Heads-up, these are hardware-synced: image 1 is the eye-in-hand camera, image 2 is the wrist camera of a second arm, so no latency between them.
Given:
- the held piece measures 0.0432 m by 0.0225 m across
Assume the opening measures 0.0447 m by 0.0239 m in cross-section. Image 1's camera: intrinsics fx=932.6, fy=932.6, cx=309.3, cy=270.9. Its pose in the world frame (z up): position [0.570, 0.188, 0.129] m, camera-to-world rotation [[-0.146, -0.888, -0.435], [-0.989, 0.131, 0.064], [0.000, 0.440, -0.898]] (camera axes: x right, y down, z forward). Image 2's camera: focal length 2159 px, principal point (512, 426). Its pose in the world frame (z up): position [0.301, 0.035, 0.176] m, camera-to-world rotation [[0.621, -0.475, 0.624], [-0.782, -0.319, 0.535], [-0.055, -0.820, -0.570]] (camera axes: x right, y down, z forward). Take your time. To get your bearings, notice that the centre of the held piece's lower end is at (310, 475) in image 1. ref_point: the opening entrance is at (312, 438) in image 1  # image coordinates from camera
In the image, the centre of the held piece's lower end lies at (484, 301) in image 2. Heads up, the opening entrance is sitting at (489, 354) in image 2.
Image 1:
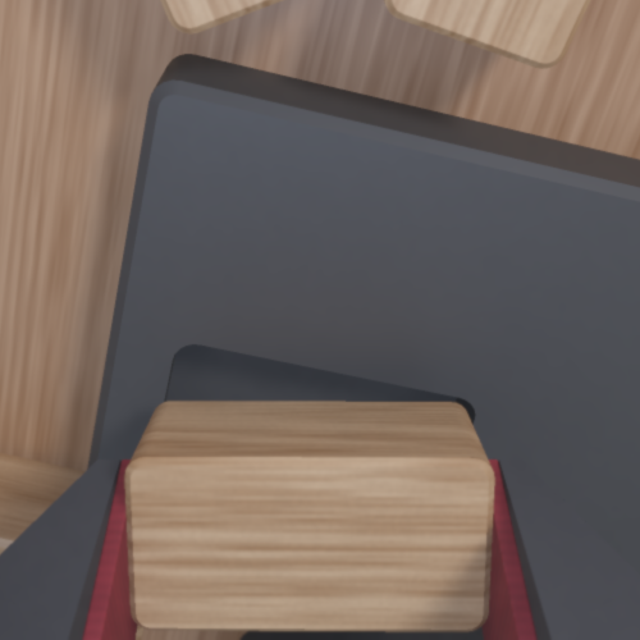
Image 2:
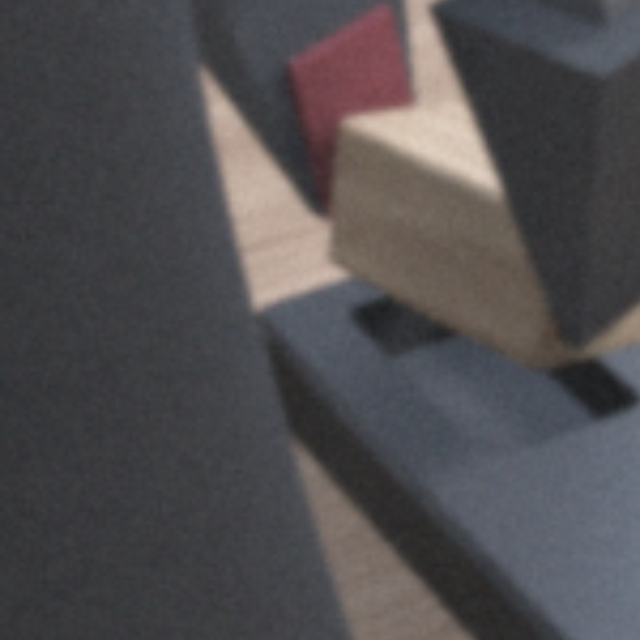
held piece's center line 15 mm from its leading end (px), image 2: (497, 196)

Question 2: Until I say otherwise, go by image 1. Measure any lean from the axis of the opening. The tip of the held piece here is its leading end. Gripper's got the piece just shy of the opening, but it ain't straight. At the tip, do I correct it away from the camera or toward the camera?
Toward

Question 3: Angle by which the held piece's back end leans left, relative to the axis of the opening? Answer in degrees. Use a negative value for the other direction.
0
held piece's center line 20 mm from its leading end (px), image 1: (309, 546)
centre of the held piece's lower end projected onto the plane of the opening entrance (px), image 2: (487, 354)
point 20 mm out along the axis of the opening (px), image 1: (312, 532)
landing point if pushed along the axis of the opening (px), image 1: (310, 439)

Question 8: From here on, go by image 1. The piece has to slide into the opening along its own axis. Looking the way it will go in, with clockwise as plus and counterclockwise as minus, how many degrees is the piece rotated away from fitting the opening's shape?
-13°

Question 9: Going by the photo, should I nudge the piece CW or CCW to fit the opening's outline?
Nudge it 13° CW.
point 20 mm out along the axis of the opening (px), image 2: (480, 227)
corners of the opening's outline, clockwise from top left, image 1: (176, 340), (481, 402), (433, 527), (149, 473)

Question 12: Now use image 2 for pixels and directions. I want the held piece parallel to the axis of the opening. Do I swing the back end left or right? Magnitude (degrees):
left, 10°

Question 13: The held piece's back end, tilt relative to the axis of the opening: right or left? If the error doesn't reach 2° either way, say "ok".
right
